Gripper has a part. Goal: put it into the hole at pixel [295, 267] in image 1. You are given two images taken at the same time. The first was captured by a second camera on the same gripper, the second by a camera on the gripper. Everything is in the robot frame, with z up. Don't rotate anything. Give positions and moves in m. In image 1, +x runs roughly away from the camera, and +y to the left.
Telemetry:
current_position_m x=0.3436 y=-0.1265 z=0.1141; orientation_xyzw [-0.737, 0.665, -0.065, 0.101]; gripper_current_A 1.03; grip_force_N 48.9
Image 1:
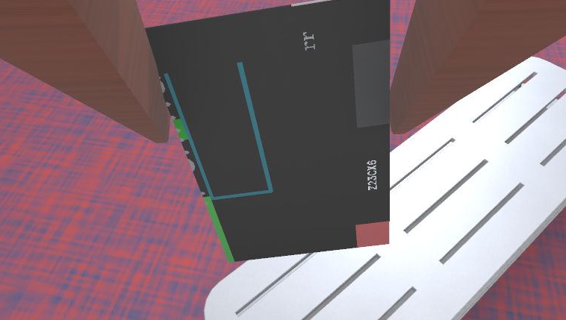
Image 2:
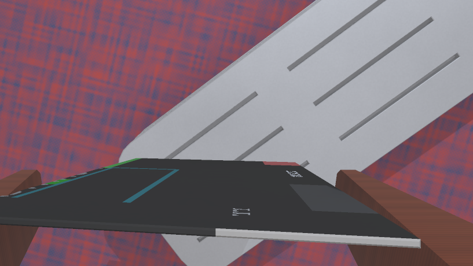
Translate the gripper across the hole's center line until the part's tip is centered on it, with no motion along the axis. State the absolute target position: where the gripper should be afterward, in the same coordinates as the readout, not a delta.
x=0.3486 y=-0.1215 z=0.1141
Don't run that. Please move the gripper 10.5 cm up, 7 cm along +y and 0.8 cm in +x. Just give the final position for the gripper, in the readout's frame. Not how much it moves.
x=0.3516 y=-0.0565 z=0.2191
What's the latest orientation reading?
[-0.737, 0.665, -0.065, 0.101]
